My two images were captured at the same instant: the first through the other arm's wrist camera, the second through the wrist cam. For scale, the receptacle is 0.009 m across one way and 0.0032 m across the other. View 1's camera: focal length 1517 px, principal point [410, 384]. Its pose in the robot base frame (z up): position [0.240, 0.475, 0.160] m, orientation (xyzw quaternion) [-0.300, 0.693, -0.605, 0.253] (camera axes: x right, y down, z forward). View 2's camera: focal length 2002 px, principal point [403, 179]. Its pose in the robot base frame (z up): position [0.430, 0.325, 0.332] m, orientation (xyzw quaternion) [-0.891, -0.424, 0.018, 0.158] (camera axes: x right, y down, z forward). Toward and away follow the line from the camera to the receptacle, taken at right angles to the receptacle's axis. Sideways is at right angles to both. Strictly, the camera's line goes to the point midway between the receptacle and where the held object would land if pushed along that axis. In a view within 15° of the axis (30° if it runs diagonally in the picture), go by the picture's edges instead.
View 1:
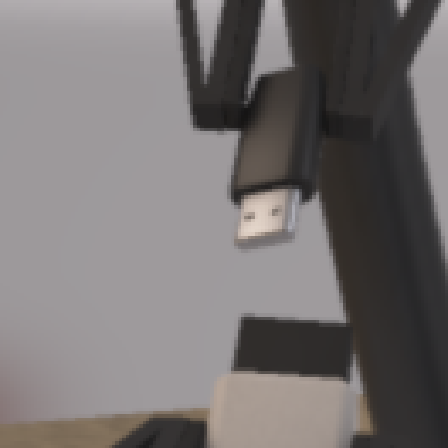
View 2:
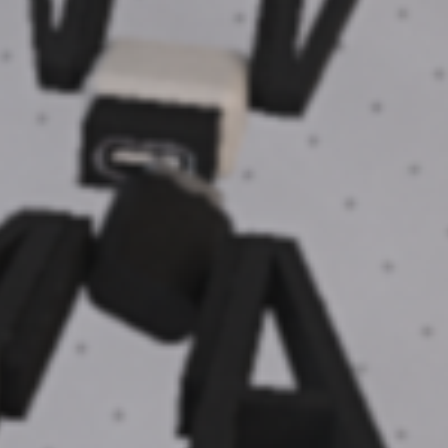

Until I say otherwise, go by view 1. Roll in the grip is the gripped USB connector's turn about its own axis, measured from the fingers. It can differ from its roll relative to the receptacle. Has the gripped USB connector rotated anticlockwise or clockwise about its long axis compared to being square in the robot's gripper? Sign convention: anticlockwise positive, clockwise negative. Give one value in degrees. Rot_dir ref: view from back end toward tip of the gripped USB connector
-25
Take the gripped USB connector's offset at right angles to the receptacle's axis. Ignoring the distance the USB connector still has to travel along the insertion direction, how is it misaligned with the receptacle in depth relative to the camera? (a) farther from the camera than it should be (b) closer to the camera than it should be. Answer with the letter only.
b
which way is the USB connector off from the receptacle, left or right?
left
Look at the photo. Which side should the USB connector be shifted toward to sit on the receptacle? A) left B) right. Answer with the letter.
B
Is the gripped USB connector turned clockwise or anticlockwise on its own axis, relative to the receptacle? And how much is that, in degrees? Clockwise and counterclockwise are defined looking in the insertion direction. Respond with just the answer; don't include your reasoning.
clockwise, 25°
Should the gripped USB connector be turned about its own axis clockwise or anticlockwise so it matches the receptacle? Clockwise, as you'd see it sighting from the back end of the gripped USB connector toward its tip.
anticlockwise
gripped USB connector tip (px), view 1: [263, 241]
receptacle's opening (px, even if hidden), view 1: [298, 334]
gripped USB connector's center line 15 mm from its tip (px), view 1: [279, 147]
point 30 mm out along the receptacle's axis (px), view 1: [326, 143]
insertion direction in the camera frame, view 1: [-0.08, 0.85, -0.52]
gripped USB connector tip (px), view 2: [185, 183]
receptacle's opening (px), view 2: [145, 161]
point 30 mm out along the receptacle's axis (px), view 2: [90, 287]
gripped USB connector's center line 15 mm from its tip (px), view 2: [162, 247]
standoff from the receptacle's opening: 11.4 mm
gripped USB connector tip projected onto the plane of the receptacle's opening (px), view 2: [201, 141]
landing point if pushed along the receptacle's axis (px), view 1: [251, 318]
